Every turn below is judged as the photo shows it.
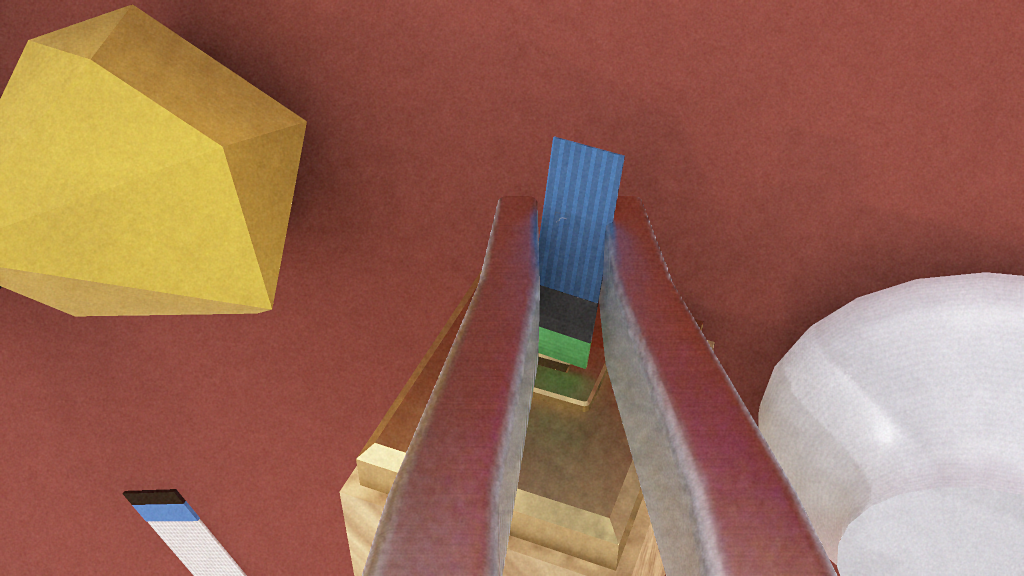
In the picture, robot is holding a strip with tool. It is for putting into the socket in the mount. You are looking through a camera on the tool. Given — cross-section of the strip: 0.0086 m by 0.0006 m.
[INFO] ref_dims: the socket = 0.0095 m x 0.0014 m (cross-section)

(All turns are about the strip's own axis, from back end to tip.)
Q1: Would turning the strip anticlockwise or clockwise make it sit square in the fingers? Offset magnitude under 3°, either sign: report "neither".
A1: anticlockwise

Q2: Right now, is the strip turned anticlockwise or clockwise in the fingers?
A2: clockwise
